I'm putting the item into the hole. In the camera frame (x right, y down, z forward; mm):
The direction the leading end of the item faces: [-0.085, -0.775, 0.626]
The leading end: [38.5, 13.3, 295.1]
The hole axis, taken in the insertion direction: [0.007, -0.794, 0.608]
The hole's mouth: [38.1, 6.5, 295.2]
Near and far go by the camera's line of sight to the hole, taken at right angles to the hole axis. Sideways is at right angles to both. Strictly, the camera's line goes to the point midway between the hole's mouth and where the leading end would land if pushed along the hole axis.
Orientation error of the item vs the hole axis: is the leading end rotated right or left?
Left

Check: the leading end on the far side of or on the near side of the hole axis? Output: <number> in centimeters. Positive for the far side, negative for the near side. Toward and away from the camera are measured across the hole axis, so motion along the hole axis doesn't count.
0.40

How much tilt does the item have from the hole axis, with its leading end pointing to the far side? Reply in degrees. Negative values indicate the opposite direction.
1
